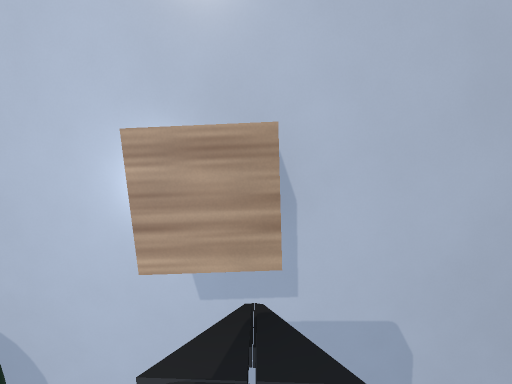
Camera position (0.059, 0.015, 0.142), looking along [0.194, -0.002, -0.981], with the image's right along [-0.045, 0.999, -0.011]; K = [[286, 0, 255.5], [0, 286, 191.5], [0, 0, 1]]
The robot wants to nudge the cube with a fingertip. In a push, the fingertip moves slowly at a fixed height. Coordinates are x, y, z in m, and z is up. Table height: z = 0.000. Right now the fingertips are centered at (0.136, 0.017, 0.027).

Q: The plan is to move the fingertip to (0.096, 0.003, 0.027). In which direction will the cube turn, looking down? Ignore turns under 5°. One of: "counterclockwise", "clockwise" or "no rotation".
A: no rotation

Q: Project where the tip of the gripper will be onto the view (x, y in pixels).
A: (225, 223)

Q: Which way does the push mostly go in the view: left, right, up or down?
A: up

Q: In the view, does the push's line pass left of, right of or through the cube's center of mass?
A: Through it
